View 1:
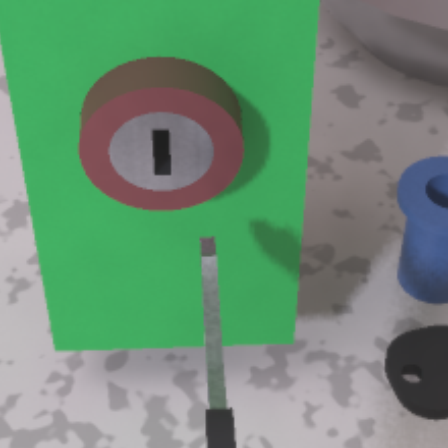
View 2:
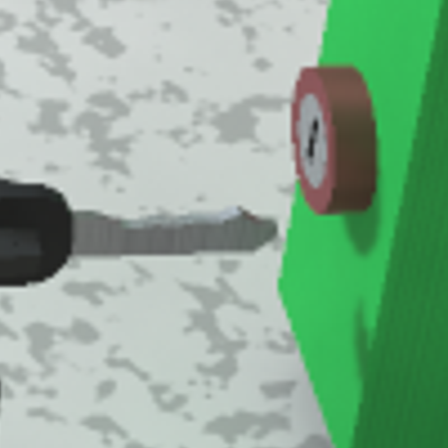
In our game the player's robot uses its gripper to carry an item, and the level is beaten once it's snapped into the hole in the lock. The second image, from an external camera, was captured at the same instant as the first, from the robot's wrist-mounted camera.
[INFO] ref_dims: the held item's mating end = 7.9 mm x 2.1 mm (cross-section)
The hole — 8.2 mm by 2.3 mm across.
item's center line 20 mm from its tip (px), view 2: [143, 231]
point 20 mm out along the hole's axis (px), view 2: [179, 143]
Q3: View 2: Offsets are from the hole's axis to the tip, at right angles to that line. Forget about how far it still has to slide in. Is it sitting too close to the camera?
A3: No
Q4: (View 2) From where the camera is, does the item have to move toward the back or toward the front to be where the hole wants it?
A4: front
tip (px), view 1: [207, 242]
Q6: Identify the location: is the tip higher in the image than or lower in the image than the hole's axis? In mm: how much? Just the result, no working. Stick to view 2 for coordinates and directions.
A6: lower, 12.7 mm
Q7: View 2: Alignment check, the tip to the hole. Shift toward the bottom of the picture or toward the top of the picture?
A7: up
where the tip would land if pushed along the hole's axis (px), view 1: [206, 215]
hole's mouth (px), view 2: [312, 140]
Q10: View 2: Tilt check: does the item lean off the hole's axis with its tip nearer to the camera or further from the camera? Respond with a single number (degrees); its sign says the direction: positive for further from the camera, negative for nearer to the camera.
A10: 1
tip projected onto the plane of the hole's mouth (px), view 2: [311, 226]
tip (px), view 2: [275, 227]
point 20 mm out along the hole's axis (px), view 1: [162, 263]
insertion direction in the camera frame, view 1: [-0.05, -0.72, 0.70]
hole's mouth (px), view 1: [161, 152]
